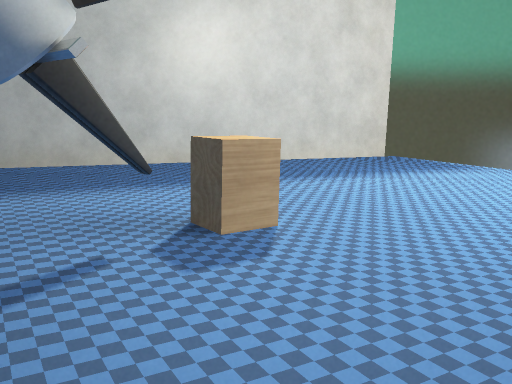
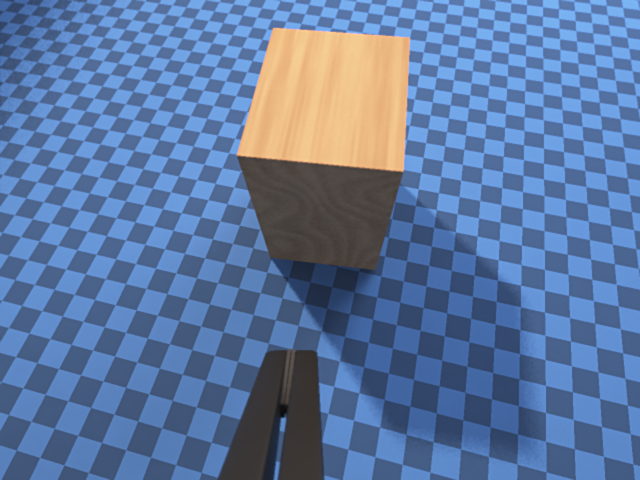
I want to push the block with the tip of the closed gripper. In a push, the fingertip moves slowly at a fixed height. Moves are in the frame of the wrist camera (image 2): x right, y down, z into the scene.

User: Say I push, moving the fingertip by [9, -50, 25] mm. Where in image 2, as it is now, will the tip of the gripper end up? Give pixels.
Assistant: [324, 189]

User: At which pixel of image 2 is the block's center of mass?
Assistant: [330, 163]

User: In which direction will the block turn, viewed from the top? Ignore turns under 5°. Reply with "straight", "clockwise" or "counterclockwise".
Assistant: straight

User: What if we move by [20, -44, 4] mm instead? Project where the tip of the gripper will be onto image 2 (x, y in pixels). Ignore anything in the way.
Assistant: [361, 200]

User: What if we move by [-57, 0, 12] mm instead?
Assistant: [114, 344]

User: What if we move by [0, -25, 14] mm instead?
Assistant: [295, 264]

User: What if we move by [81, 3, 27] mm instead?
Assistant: [525, 340]

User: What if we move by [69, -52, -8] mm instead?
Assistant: [547, 167]

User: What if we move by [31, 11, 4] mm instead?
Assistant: [398, 388]

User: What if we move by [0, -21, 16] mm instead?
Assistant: [295, 275]
